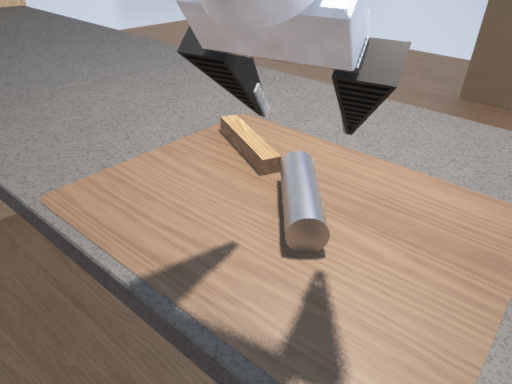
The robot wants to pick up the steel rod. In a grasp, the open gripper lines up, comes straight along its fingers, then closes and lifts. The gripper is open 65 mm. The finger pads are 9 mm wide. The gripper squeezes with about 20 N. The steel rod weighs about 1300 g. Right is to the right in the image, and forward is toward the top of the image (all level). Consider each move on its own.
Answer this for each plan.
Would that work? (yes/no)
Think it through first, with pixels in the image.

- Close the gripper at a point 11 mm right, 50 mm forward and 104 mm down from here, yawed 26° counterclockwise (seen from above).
Open fingertips: (270, 195) and (333, 197)
Their height above the table: 18 mm
Way in: clear.
The fingers overlap it by 32 mm from their tips.
Width at the pads: 39 mm
Once gripped, the pads press on it head-on.
Weight: about 1300 g
Center of mass: (301, 196)
The pads can hold that.
Answer: yes

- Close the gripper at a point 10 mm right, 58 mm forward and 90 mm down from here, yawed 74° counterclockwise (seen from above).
Open fingertips: (281, 192) and (318, 169)
Their height above the table: 32 mm
Way in: clear.
The fingers overlap it by 13 mm from their tips.
They meet a corner or a slope.
That's too steep for friction to hold.
Answer: no

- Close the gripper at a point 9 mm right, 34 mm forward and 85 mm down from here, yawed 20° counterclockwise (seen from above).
Open fingertips: (269, 187) and (336, 192)
Their height above the table: 37 mm
Way in: clear.
The fingers overlap it by 7 mm from their tips.
They meet a corner or a slope.
That's too steep for friction to hold.
Answer: no

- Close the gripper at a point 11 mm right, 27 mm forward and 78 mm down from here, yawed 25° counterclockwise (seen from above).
Open fingertips: (271, 185) and (339, 187)
Their height above the table: 44 mm
Way in: clear.
Between the pads: nothing. They close 2 mm short of it.
Answer: no

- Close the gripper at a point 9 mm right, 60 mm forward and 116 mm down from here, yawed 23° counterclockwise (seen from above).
Open fingertips: (267, 199) and (328, 202)
Their height above the table: 6 mm
Way in: clear.
The fingers overlap it by 47 mm from their tips.
Width at the pads: 39 mm
Once gripped, the pads press on it head-on.
Weight: about 1300 g
Center of mass: (301, 196)
The pads can hold that.
Answer: yes
